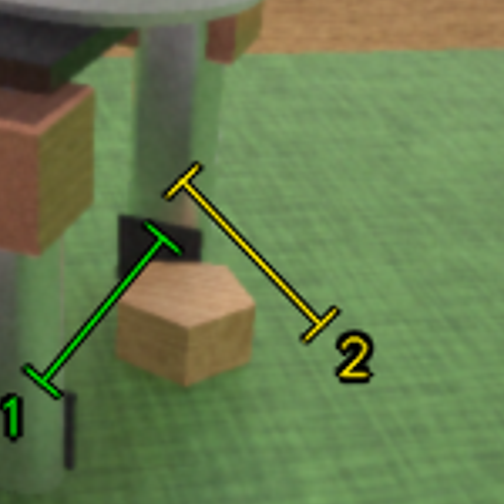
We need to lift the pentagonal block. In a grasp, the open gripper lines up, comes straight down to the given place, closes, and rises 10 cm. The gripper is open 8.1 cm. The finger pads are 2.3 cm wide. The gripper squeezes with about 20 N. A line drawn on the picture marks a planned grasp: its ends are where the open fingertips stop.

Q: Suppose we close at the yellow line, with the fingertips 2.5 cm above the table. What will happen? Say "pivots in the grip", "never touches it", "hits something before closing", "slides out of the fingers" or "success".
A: never touches it
